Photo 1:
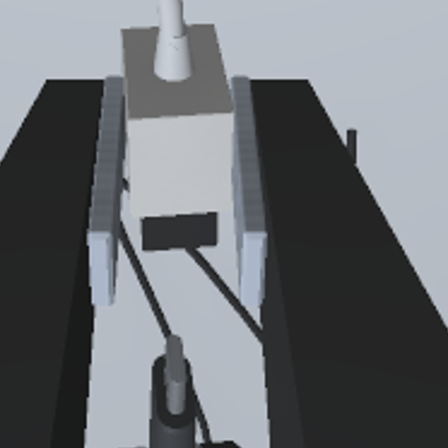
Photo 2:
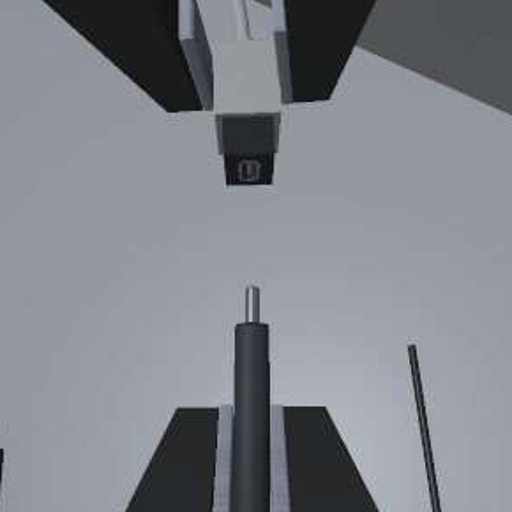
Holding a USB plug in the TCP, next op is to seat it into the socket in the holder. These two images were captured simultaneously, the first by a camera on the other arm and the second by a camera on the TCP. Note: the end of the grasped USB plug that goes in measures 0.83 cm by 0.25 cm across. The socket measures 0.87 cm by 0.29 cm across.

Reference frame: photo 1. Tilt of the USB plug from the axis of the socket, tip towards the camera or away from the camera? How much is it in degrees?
0°
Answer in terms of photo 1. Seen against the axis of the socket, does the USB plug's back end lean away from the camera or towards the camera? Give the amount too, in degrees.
0°
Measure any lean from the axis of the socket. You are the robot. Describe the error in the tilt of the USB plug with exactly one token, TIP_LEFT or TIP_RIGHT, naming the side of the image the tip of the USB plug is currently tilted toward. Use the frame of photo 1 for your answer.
TIP_RIGHT
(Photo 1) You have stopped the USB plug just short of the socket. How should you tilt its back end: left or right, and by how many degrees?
Right, 2°
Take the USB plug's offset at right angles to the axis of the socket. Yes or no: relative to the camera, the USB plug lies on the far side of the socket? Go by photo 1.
No
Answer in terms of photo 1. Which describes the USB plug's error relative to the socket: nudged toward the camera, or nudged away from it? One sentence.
It's nudged toward the camera.
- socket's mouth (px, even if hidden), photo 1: (174, 206)
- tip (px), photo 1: (175, 358)
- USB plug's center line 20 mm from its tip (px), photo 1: (171, 443)
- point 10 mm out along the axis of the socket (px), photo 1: (174, 257)
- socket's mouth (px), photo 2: (249, 171)
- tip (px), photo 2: (252, 291)
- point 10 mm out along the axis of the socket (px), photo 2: (250, 217)
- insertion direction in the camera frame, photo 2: [-0.03, -0.96, 0.27]
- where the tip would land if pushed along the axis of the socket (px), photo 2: (247, 162)
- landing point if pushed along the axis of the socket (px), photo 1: (175, 230)
